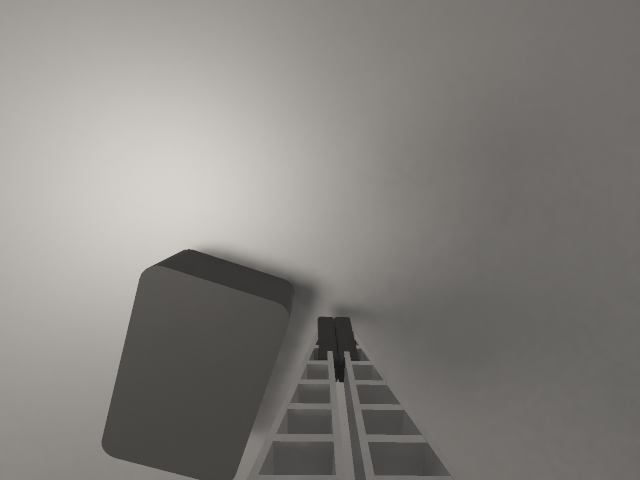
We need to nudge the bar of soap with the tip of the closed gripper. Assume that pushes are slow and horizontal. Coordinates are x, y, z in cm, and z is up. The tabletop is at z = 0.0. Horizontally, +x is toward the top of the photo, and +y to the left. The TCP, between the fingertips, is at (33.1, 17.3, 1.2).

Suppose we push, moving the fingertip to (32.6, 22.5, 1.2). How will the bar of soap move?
It slides, and turns counterclockwise by about 25° (seen from above).
